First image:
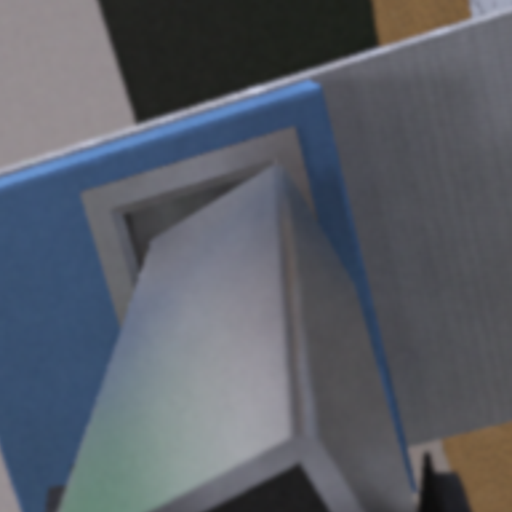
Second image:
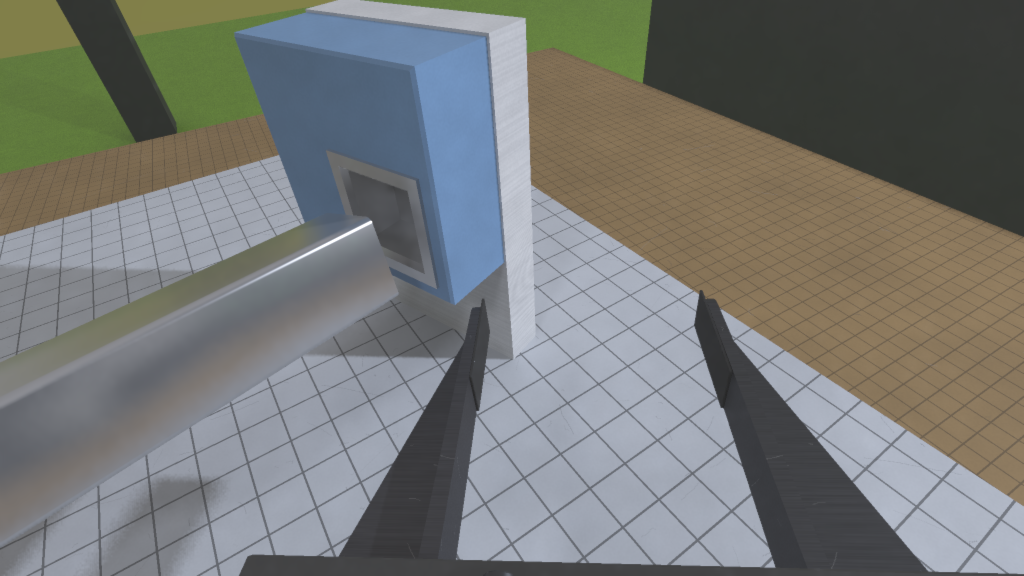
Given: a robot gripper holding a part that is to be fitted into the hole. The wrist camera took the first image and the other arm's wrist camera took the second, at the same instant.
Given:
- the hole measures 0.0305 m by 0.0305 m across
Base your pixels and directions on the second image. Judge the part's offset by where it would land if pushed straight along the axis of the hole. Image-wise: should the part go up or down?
Up
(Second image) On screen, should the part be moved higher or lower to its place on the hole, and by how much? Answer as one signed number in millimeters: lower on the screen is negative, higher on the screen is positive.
+6 mm
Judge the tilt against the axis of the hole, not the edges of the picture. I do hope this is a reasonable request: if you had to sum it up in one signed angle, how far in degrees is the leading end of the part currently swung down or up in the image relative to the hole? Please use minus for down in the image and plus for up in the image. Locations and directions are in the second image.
-5°
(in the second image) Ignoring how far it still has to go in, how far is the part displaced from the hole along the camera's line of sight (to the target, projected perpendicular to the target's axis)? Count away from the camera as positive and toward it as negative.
+5 mm
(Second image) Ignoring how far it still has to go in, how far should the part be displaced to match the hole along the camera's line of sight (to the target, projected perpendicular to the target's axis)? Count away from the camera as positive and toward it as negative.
-5 mm
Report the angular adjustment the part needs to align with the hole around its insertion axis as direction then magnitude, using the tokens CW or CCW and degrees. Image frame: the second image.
CW 16
